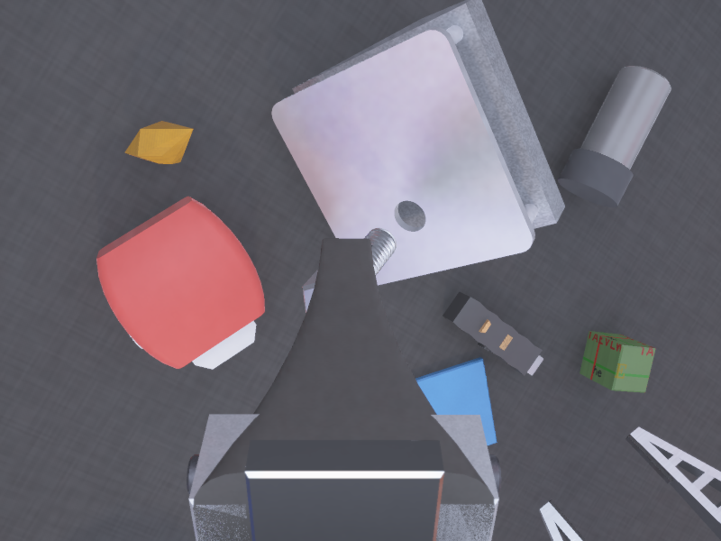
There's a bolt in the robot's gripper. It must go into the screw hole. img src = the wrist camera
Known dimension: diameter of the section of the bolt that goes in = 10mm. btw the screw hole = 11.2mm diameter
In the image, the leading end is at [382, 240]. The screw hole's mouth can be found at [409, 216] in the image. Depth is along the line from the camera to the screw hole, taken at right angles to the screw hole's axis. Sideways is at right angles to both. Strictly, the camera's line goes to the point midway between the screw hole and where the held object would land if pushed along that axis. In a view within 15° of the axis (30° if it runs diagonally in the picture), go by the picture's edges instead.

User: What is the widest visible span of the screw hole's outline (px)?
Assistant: 34
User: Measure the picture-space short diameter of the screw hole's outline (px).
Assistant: 28
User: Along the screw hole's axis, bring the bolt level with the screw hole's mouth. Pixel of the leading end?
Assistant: [405, 215]
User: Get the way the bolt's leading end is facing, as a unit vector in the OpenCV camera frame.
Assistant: [0.44, -0.55, 0.71]
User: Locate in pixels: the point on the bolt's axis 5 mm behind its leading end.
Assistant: [375, 249]
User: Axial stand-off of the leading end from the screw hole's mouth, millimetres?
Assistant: 18 mm
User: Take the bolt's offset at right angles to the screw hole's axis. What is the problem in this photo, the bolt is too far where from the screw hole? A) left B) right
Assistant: A
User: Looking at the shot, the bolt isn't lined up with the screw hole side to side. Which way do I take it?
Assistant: Right
